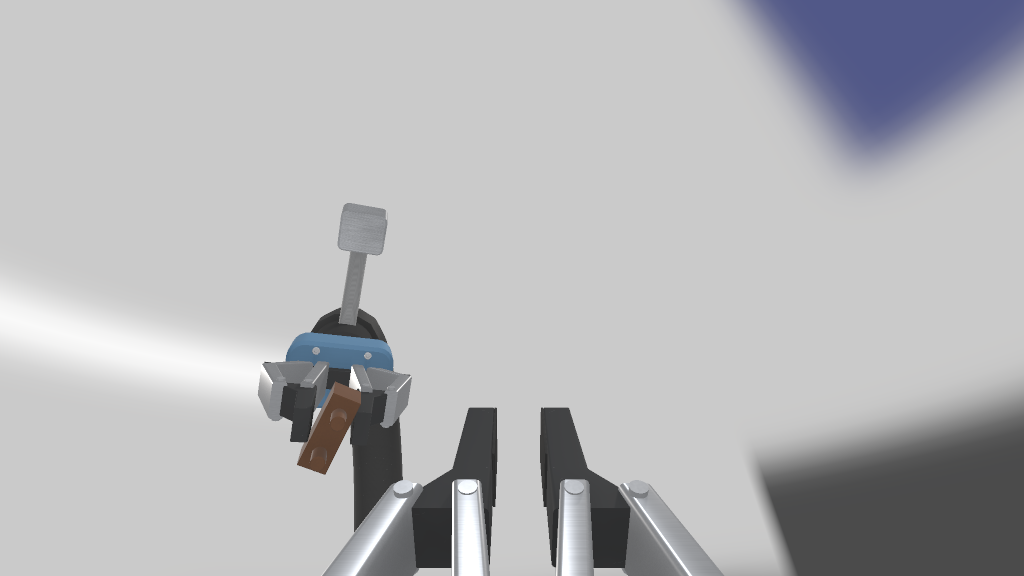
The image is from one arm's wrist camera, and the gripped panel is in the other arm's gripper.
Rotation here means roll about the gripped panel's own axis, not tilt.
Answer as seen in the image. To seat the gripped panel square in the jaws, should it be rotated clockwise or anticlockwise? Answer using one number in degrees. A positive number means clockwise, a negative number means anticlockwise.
-18

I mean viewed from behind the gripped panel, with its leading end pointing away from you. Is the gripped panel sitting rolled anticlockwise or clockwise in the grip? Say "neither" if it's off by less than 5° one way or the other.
Anticlockwise
